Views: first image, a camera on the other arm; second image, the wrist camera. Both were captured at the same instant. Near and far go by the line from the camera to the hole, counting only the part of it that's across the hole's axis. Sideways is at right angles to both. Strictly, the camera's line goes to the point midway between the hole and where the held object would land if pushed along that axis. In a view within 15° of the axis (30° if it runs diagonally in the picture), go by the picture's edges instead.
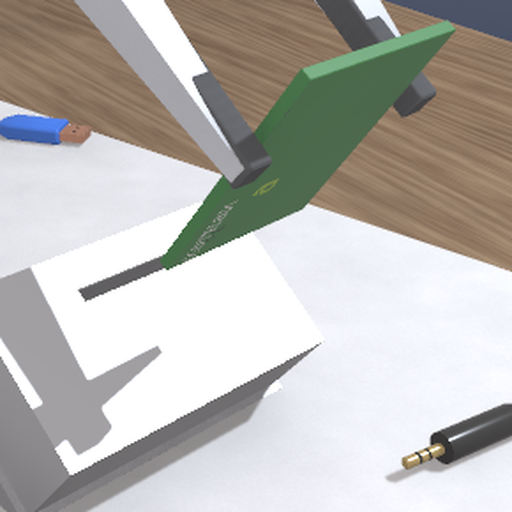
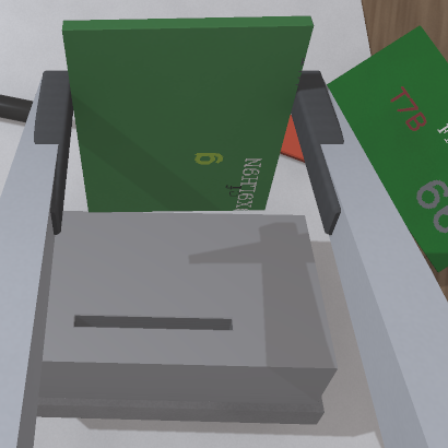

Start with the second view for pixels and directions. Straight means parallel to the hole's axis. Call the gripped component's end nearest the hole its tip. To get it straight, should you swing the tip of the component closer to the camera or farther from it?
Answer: closer
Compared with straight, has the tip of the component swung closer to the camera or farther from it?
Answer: farther
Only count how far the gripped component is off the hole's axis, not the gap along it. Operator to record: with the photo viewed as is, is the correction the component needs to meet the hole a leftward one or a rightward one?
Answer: Leftward
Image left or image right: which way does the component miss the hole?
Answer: Image right
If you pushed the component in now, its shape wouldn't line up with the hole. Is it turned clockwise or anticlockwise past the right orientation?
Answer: It's turned anticlockwise past it.
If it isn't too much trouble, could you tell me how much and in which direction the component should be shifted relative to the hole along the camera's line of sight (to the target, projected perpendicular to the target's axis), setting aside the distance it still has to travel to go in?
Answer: 14 mm toward the camera
